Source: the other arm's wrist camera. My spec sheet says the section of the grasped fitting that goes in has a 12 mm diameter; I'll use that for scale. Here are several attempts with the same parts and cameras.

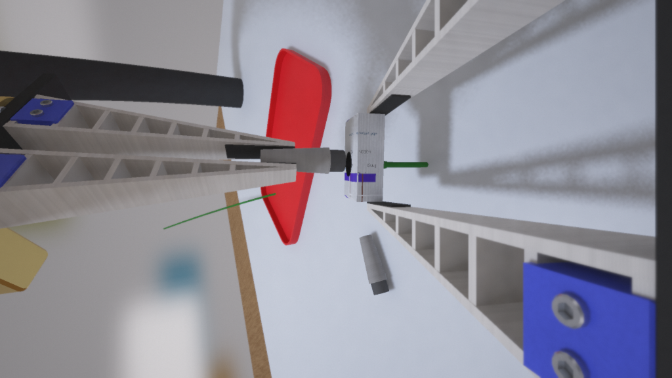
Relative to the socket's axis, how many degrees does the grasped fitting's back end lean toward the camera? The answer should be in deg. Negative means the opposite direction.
0
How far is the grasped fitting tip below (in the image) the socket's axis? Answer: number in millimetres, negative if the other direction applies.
-2
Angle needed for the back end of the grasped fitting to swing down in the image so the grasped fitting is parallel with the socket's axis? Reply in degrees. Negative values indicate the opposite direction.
0
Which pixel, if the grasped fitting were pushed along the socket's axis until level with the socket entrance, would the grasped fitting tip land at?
(348, 161)
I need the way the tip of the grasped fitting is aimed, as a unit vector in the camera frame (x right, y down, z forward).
[0.98, 0.00, 0.21]

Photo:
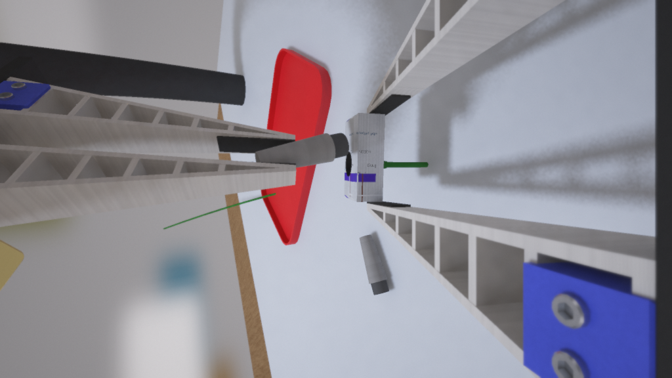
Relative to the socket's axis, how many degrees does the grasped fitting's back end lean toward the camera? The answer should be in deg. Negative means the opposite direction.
14
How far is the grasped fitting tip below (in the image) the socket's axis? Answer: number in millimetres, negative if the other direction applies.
-10
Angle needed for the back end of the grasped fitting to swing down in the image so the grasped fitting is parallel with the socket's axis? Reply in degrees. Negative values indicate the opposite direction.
-13
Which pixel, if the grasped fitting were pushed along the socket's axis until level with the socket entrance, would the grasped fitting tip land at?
(353, 144)
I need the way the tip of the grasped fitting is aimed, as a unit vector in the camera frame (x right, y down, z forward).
[0.88, -0.25, 0.41]

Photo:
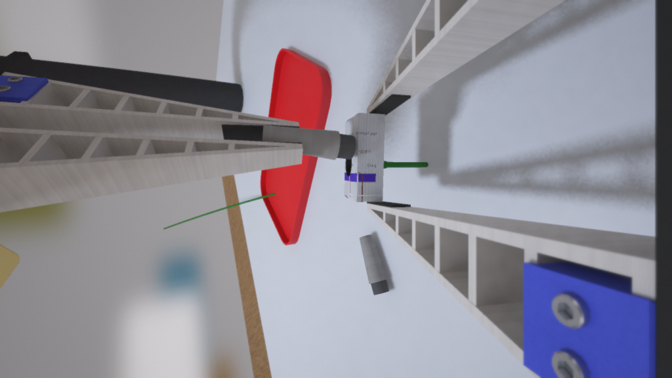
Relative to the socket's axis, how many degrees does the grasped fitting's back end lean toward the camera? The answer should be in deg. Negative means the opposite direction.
3
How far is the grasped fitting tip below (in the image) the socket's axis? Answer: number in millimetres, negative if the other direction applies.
-9
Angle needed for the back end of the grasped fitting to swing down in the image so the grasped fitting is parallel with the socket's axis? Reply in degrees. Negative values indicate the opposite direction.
5
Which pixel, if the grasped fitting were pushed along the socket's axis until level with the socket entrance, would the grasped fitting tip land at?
(355, 147)
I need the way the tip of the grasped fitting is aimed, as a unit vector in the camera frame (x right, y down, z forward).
[0.96, 0.08, 0.27]

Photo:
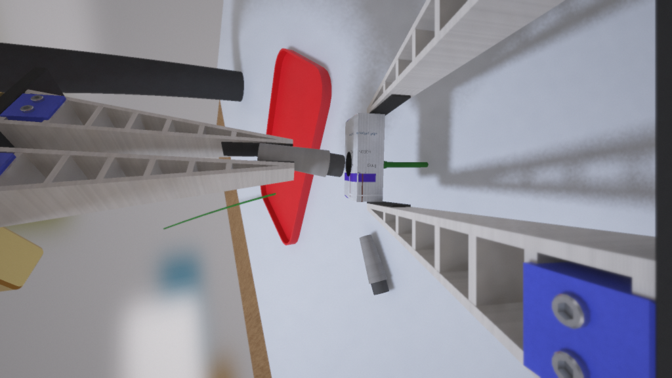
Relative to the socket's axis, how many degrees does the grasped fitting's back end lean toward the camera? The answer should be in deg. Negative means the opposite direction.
1
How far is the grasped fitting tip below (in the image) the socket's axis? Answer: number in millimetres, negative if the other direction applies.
1
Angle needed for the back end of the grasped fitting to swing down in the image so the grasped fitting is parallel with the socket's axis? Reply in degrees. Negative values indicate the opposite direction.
8
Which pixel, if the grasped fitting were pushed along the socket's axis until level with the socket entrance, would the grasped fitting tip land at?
(349, 166)
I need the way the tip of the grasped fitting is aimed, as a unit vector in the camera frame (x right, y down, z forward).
[0.96, 0.13, 0.23]

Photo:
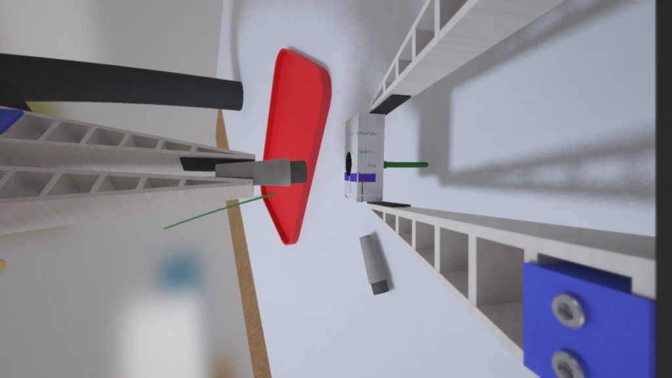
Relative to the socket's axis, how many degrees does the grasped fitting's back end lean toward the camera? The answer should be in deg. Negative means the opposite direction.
3
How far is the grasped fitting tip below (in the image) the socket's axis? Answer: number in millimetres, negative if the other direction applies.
4
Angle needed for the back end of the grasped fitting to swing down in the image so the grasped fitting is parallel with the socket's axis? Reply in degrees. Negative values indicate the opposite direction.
-2
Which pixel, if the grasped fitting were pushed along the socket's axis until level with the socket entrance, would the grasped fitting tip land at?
(348, 172)
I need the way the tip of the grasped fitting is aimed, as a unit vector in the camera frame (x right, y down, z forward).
[0.97, -0.05, 0.25]

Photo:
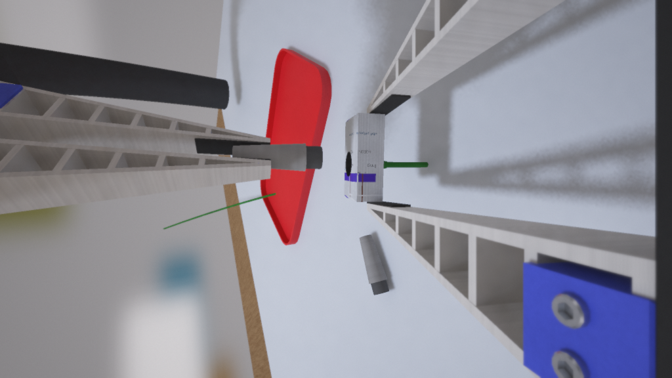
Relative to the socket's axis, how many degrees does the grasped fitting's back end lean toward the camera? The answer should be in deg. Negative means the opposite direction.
0
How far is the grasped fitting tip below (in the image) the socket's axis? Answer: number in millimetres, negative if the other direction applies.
-3
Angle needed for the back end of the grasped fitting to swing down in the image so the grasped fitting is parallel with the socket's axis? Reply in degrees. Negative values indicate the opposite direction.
0
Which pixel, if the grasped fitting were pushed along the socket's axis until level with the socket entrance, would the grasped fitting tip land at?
(350, 158)
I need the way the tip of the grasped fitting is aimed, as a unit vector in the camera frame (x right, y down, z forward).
[0.98, 0.00, 0.21]
